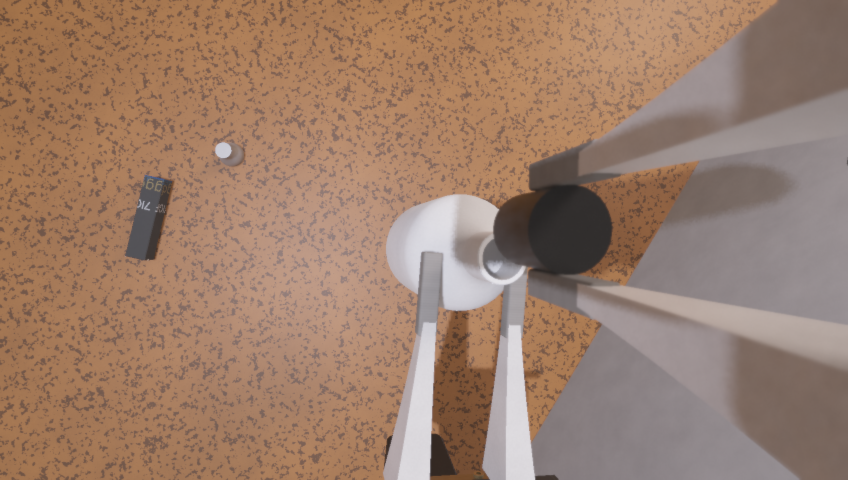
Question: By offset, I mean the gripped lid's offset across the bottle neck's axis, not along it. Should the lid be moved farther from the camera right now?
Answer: Yes
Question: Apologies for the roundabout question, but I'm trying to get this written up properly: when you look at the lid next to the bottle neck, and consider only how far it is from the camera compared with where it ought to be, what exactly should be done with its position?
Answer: Move it farther from the camera
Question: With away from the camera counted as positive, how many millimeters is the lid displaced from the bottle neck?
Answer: -1.0 mm
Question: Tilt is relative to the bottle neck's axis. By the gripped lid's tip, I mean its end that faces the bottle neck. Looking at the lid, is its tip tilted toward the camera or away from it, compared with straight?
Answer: away
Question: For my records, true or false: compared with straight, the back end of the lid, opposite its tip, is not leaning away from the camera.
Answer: True
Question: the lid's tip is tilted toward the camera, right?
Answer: no
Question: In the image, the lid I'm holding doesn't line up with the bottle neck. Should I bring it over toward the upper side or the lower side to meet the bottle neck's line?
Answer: lower
